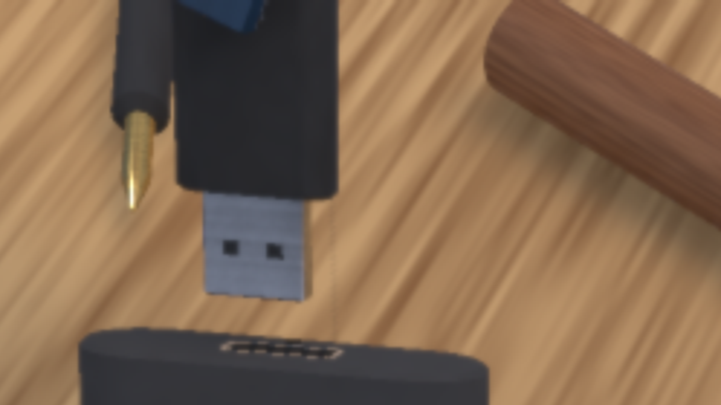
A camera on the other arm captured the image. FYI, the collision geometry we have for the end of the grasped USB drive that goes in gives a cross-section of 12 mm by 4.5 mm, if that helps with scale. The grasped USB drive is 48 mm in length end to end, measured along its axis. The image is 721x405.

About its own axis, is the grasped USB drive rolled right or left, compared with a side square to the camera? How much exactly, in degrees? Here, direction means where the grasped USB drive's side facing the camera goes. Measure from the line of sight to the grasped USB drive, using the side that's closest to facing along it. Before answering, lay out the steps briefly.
Across its tip, its midline runs from (209, 291) to (308, 300)
Square to the camera, that would run from (206, 293) to (309, 298)
So it's rolled about 15° left
So: Left, 15 degrees
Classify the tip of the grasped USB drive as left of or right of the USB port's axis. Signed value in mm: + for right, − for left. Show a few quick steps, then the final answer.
Tip at (258, 295), USB port at (282, 349)
Gap along the axis ≈ 6.3 mm
Pushed straight in, it lands at (259, 348)
Its miss has a component of 22.7 px left
Scale that way ≈ 8.48 px/mm
Offset = 22.7 / 8.48 = 2.7 mm
So: -2.7
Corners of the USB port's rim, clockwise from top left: (223, 349), (235, 342), (339, 350), (328, 357)
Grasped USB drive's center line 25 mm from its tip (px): (255, 77)
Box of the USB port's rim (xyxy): [223, 342, 339, 357]
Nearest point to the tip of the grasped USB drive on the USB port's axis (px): (281, 297)
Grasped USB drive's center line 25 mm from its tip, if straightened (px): (255, 77)
